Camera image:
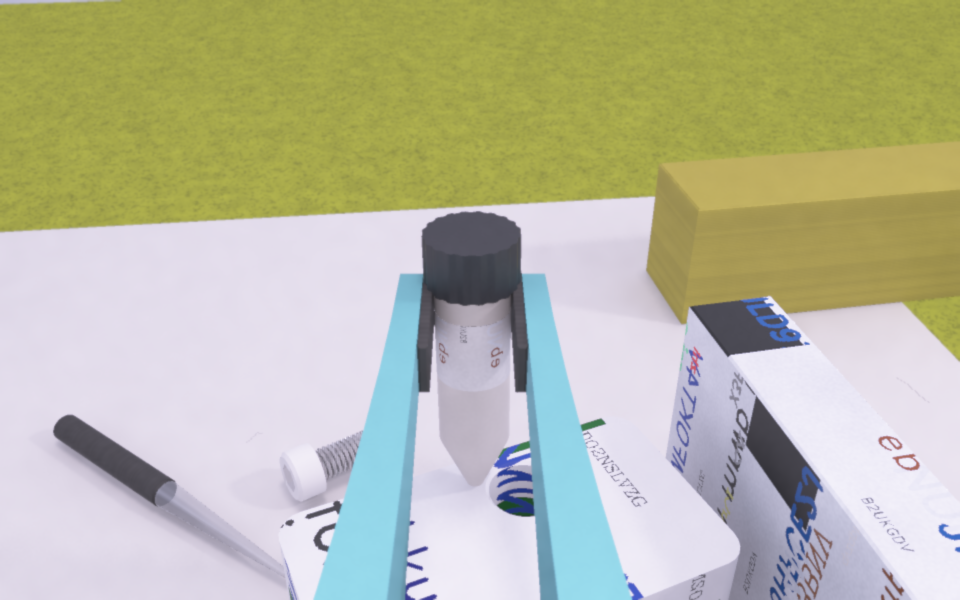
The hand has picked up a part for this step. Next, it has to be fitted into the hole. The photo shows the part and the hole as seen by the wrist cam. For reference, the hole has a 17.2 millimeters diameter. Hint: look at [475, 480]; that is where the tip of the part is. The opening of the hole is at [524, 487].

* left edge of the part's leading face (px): [466, 480]
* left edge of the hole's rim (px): [488, 486]
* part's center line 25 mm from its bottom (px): [473, 396]
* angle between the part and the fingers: 92°
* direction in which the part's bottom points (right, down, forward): [0.01, 0.86, 0.51]
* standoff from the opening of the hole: 1.3 mm
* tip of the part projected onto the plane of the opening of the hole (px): [475, 484]
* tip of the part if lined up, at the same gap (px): [524, 483]
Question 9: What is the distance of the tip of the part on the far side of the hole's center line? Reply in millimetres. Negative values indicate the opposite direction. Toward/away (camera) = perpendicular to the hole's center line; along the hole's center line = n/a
+0.5
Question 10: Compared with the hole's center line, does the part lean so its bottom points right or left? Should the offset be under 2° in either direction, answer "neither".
neither
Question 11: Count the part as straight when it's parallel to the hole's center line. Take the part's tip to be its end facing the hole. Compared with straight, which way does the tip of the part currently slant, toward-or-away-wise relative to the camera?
Toward the camera
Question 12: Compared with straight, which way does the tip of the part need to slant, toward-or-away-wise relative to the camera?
Away from the camera
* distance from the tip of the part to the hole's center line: 11.9 mm
